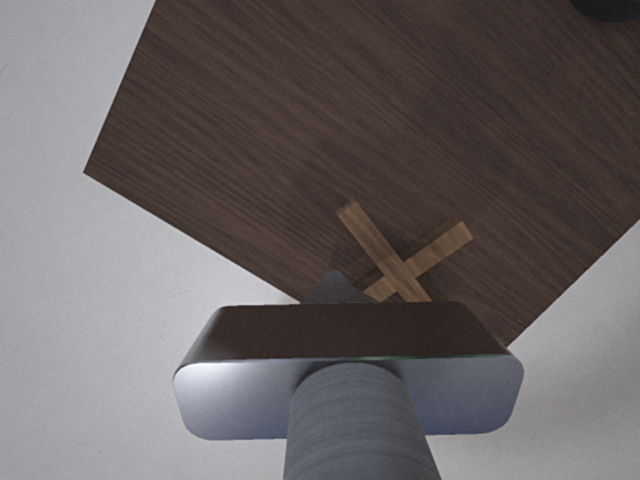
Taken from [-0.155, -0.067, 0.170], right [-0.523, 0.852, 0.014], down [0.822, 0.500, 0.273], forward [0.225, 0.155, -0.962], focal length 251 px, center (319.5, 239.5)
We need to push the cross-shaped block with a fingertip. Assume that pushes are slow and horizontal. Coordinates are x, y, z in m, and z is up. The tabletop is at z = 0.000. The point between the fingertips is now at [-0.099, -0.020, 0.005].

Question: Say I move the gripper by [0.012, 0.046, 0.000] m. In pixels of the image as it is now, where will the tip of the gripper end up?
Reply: [376, 316]

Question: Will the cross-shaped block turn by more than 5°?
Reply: Yes.
